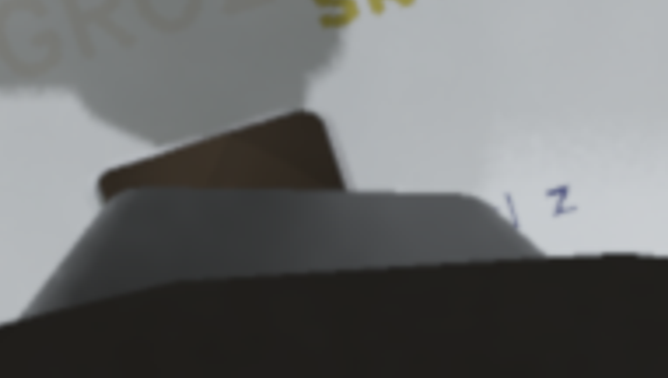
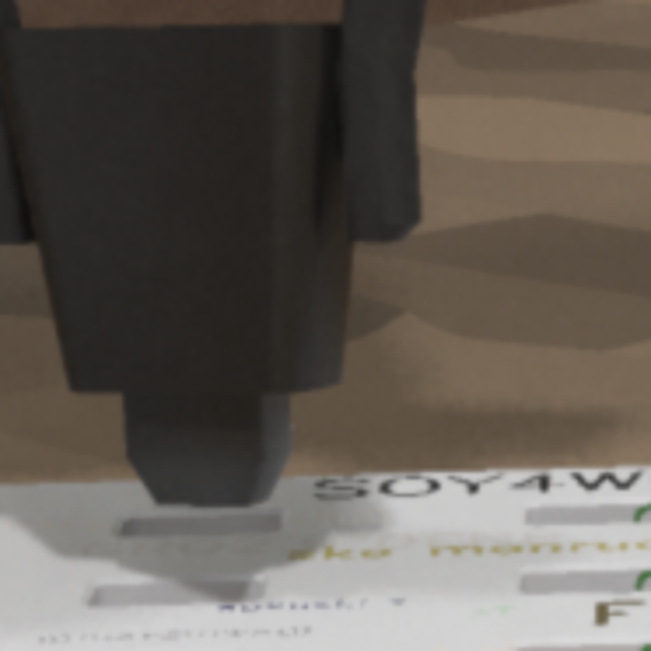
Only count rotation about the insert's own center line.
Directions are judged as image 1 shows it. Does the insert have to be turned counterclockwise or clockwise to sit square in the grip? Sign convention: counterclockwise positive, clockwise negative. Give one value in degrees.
0
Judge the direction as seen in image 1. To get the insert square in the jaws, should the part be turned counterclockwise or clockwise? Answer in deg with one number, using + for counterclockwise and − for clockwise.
0
